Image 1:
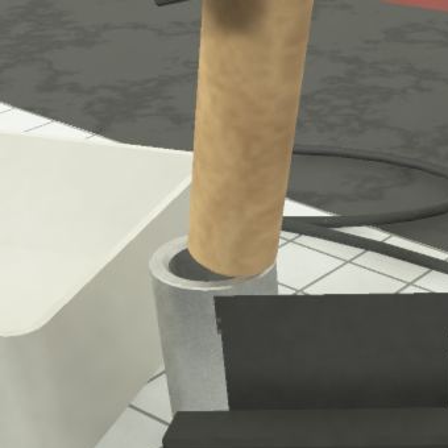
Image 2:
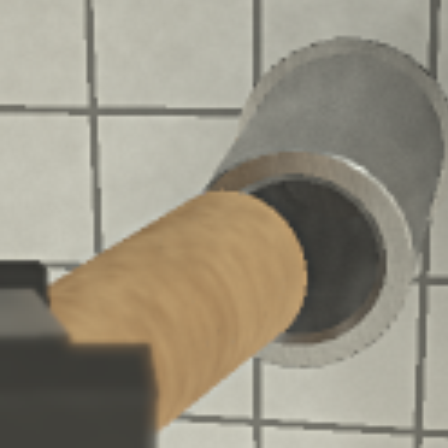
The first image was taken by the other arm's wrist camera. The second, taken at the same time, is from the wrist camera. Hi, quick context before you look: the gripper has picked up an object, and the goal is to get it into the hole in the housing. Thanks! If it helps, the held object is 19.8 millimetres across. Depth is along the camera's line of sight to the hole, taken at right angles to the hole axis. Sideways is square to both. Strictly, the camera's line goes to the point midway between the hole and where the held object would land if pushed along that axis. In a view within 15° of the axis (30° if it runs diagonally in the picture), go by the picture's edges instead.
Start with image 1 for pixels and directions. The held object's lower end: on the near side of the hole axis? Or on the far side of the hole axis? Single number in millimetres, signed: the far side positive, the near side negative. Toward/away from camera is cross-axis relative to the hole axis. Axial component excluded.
-5.0
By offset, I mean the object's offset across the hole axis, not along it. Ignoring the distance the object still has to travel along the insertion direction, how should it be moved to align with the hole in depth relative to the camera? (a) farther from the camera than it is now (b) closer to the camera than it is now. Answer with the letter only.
a
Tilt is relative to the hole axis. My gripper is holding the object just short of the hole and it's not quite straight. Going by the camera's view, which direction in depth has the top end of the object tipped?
Toward the camera
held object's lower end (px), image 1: (232, 254)
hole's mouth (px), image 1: (212, 258)
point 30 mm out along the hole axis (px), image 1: (198, 128)
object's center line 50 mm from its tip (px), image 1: (254, 40)
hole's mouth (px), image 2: (295, 261)
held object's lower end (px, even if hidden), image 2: (237, 264)
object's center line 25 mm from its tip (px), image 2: (144, 329)
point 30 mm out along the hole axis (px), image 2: (254, 351)
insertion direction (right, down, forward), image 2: [0.28, -0.42, 0.86]
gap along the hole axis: 3.1 mm
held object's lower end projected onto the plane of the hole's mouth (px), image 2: (241, 256)
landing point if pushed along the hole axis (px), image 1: (233, 267)
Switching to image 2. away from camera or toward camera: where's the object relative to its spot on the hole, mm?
away from camera, 2.4 mm
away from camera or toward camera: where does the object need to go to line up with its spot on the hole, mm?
toward camera, 2.4 mm
